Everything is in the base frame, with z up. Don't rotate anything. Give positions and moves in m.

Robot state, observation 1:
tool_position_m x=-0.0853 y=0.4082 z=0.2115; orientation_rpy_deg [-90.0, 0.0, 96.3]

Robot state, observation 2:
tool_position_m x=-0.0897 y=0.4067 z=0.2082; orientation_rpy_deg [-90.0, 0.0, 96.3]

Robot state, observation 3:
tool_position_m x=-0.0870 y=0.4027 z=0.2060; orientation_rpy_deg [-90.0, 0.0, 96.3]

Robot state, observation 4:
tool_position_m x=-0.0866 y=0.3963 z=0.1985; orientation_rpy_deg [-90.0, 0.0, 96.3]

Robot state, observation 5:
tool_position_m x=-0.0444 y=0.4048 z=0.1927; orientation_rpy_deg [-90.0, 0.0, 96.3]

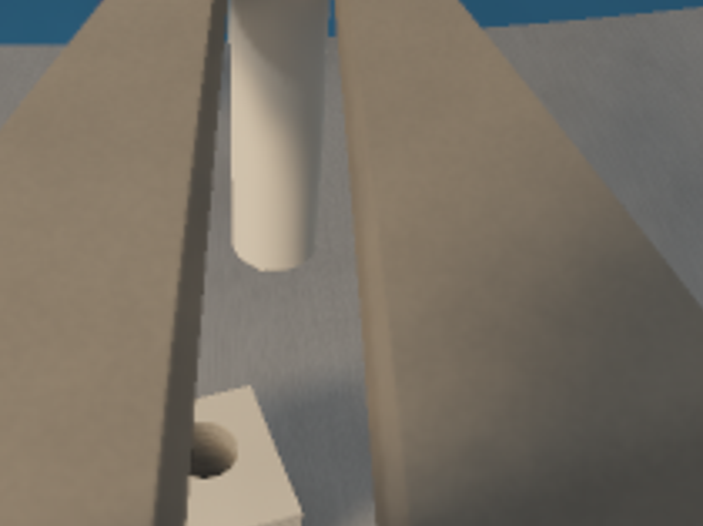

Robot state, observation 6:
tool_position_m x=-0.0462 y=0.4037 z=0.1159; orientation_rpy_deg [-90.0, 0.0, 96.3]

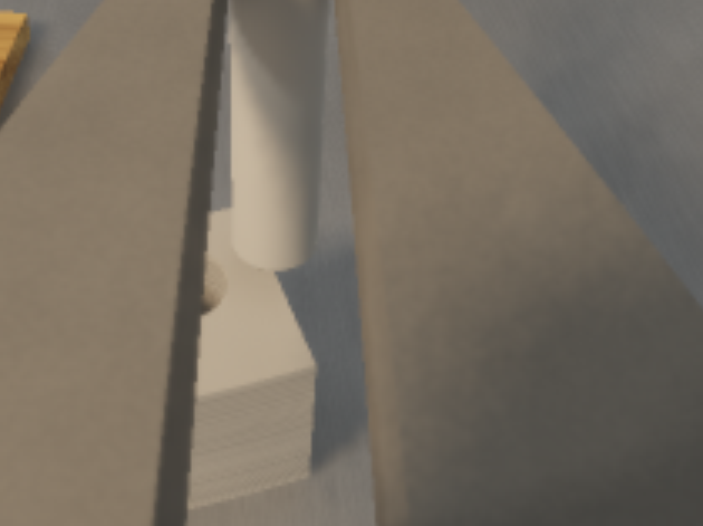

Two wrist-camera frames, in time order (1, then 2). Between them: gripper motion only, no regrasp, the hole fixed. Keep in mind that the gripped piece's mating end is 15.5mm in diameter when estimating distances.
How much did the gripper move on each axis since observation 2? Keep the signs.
x=0.0435 y=-0.0030 z=-0.0923
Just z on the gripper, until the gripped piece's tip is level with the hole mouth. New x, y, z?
x=-0.0462 y=0.4037 z=0.1132
